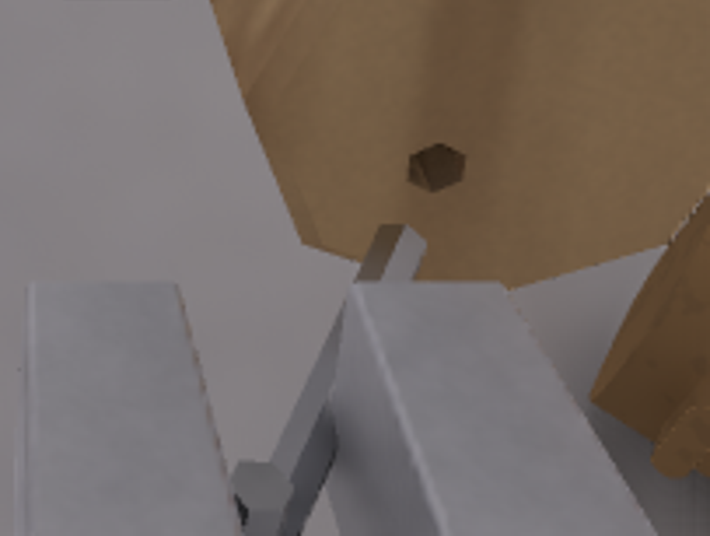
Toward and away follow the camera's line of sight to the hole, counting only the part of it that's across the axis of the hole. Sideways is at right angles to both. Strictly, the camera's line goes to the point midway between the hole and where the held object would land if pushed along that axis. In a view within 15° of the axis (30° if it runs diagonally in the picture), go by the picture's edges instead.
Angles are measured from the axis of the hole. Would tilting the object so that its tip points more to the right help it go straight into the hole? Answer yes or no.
no

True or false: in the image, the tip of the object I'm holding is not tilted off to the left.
True

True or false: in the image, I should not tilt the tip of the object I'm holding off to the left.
False

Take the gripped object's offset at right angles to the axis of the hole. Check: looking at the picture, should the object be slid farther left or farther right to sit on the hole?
Farther right
